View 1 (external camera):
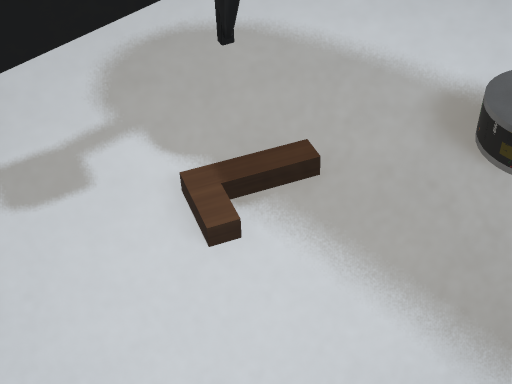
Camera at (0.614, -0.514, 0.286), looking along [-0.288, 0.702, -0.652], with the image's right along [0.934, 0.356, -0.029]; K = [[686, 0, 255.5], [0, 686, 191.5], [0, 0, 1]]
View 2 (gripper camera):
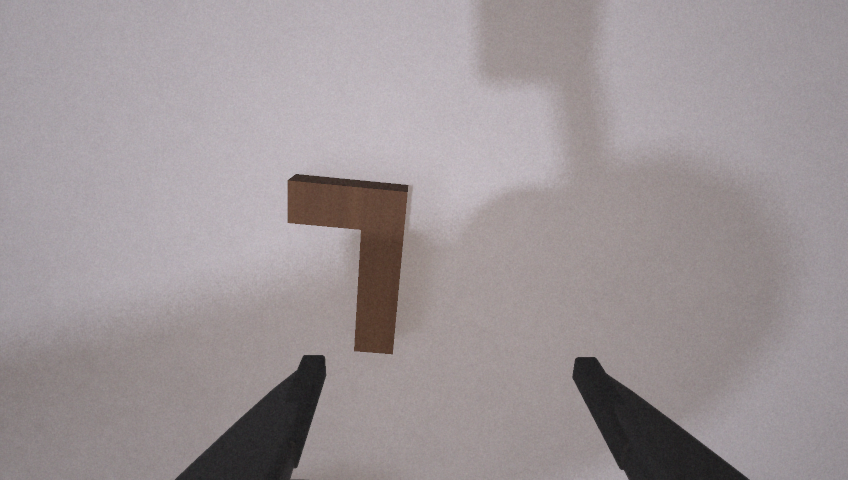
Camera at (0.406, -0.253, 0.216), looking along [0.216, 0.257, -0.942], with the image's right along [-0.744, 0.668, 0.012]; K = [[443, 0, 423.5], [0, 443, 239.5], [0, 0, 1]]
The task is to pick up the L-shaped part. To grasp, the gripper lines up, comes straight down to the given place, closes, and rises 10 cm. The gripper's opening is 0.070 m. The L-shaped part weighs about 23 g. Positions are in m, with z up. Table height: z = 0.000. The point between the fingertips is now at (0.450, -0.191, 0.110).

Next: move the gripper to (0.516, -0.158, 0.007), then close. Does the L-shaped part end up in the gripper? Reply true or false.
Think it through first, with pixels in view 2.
Open fingertips: (322, 357) and (449, 358)
Their height above the table: 0.007 m
Way in: clear.
Between the pads: nothing. They close 0.006 m to the side of it.
Answer: false
